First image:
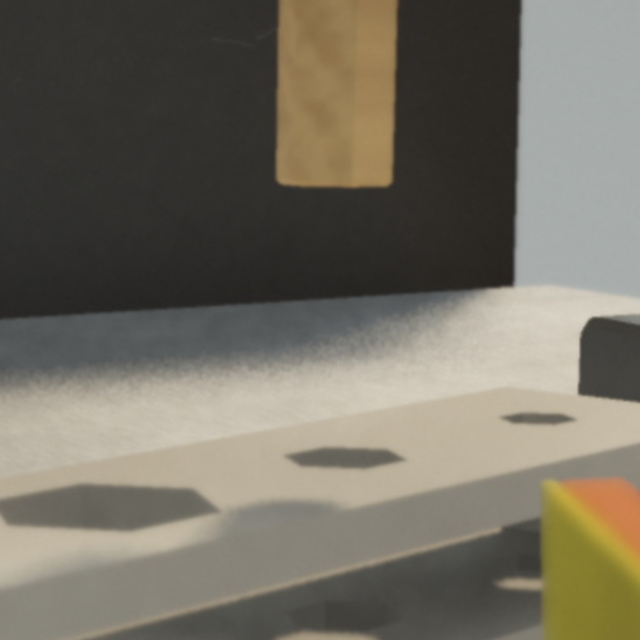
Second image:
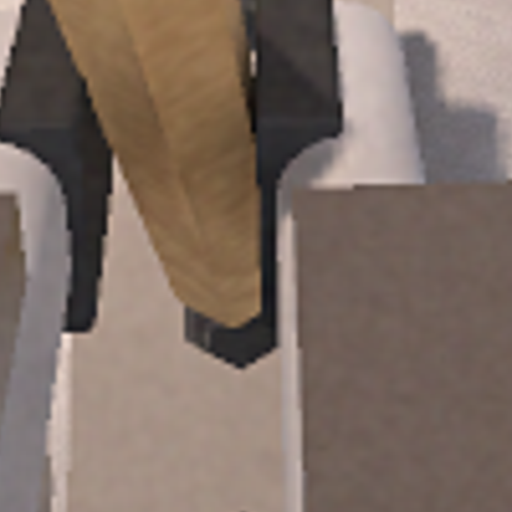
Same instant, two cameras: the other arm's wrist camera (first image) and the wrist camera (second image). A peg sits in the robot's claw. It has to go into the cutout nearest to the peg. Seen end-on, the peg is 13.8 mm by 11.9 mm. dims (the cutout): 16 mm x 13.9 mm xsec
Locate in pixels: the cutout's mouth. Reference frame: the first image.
(344, 457)

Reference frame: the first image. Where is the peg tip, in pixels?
(333, 184)

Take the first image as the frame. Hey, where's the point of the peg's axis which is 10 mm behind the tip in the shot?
(335, 96)

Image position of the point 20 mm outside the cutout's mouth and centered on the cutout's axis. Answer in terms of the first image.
(345, 295)

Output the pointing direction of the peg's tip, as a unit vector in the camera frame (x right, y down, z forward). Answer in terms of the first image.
[-0.01, 0.97, 0.24]

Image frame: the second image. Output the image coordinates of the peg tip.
(232, 268)

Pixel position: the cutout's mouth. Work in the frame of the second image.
(240, 309)

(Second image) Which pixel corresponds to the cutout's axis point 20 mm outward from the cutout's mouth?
(223, 263)

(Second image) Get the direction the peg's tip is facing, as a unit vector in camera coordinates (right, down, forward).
[0.06, 0.51, 0.86]

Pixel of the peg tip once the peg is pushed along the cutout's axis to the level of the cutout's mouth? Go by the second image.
(259, 344)

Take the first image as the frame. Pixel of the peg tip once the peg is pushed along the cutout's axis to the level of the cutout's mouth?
(333, 465)

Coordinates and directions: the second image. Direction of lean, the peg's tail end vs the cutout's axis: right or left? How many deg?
1 deg right

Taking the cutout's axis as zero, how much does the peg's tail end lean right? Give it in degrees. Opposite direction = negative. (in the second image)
1

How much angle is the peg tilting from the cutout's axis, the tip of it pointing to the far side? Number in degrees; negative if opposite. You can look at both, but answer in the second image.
-1

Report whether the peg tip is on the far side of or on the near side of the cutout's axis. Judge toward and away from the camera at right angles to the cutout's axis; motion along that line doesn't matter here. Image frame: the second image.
Near side

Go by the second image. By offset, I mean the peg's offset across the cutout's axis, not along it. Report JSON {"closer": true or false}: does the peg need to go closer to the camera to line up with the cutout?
{"closer": false}
